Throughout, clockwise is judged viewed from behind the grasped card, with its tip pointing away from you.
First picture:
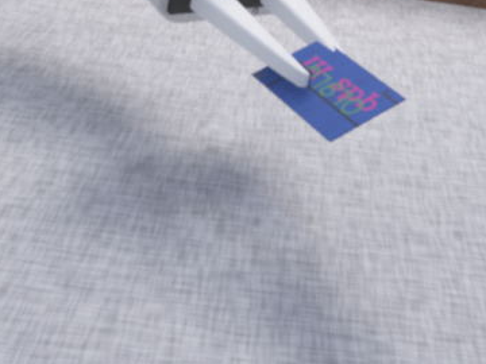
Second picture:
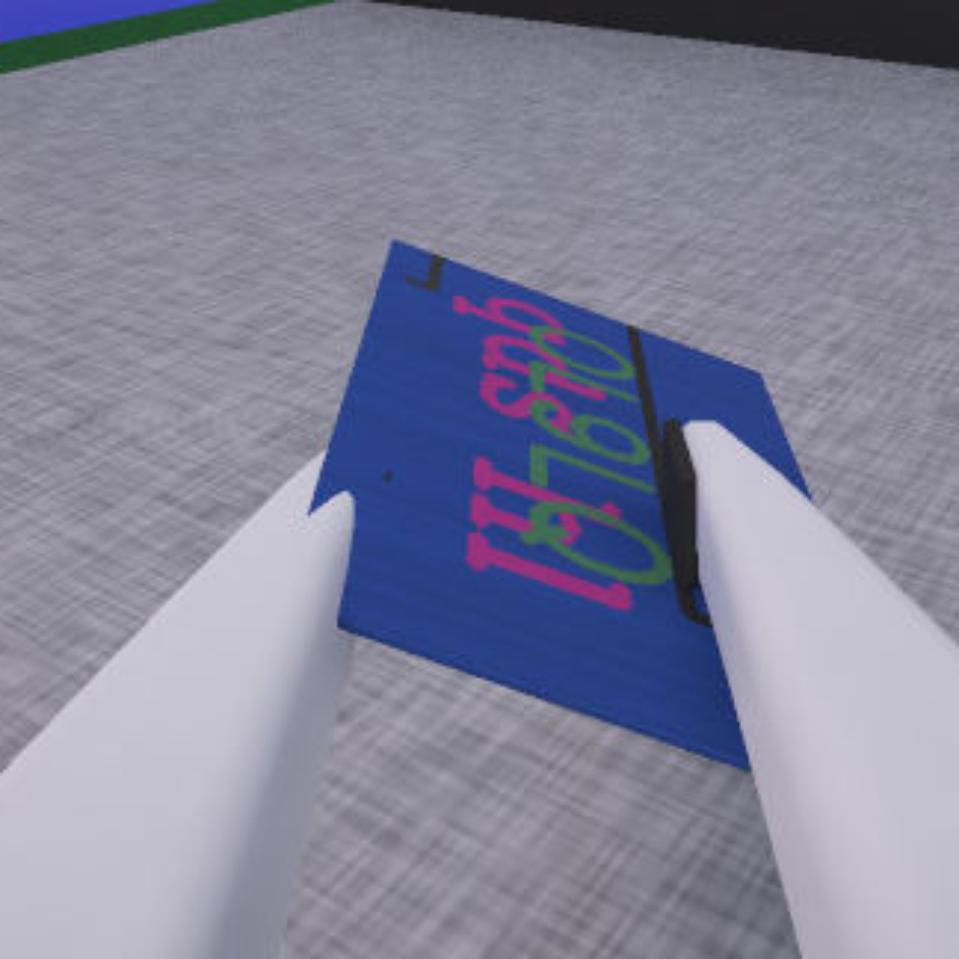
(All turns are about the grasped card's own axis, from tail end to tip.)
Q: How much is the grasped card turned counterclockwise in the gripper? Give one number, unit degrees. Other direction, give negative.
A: -21.3
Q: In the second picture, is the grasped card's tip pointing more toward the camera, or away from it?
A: away
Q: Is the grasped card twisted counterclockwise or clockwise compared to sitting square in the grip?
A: clockwise
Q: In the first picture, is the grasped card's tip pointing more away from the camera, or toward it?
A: toward
